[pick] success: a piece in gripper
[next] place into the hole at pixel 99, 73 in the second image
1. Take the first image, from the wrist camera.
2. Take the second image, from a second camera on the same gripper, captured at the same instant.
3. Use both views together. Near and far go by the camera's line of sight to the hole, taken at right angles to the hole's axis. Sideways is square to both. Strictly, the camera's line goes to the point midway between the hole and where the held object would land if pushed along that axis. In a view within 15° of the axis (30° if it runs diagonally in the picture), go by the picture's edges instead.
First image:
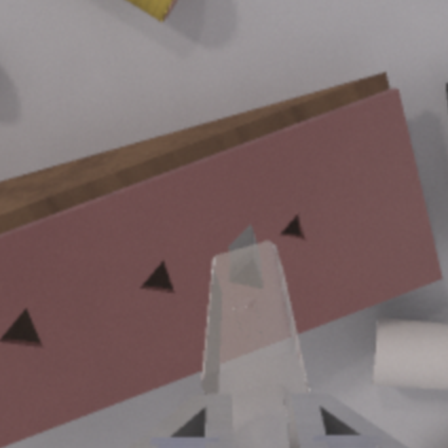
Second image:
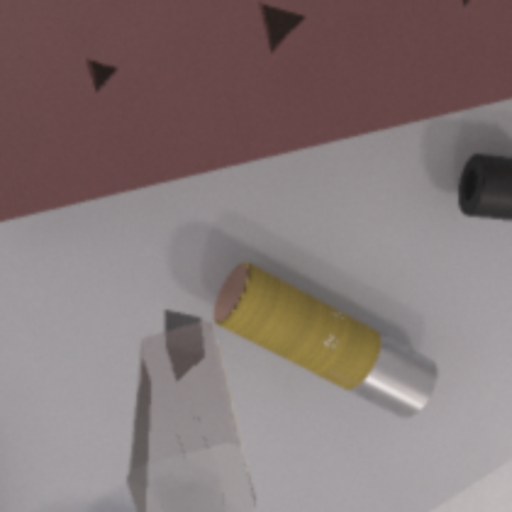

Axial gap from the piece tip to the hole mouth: 62.4 mm
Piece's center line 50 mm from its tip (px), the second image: [191, 479]
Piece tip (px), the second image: [179, 322]
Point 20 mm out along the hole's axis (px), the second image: [72, 111]
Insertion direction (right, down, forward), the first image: [-0.21, -0.41, 0.89]
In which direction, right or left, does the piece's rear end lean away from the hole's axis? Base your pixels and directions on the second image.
Right
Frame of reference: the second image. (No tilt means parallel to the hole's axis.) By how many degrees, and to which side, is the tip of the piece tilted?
7° to the left
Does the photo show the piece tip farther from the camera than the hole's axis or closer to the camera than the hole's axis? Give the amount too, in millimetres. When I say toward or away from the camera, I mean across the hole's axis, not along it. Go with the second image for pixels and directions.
Farther, 1.2 mm
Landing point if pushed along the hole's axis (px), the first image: [182, 168]
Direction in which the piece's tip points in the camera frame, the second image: [-0.01, -0.52, 0.85]
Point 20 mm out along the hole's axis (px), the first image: [319, 252]
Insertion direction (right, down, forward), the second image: [0.19, -0.61, 0.77]
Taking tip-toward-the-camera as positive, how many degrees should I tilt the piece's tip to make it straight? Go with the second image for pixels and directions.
11 degrees
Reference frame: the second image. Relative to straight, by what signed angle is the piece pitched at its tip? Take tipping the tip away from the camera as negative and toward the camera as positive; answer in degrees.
-11°
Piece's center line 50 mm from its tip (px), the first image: [256, 383]
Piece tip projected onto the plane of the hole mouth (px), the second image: [239, 166]
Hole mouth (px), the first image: [294, 229]
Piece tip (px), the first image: [246, 240]
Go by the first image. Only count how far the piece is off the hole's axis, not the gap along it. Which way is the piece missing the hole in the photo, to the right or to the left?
It's missing it to the left.
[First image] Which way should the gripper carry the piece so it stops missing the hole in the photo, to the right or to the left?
It should carry it to the right.
